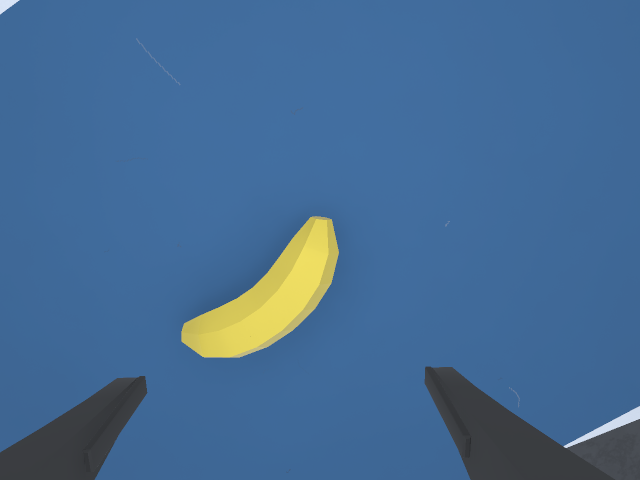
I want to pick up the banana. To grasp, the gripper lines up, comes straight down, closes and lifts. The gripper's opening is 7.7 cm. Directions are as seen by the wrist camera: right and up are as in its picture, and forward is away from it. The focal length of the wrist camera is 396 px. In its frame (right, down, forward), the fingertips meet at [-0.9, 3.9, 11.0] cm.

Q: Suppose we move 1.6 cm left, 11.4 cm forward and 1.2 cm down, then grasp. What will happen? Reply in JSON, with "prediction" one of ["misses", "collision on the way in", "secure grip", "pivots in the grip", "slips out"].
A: {"prediction": "collision on the way in"}

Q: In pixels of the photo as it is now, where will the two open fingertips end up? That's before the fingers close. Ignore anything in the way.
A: [206, 331] and [343, 327]

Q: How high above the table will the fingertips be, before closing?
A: 1.4 cm

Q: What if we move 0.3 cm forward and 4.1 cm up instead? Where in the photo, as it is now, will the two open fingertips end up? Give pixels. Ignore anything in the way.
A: [150, 235] and [422, 228]
